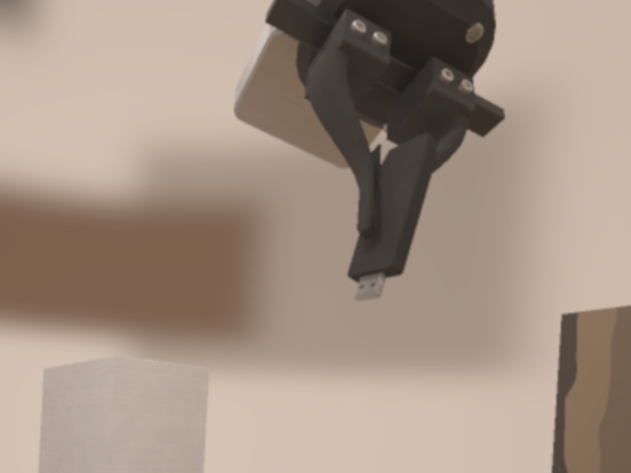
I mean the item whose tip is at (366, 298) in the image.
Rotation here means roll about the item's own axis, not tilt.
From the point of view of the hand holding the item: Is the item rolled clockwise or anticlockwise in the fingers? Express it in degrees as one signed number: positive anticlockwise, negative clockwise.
15.3
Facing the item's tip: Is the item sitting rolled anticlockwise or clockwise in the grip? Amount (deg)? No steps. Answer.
Clockwise, 15.3°
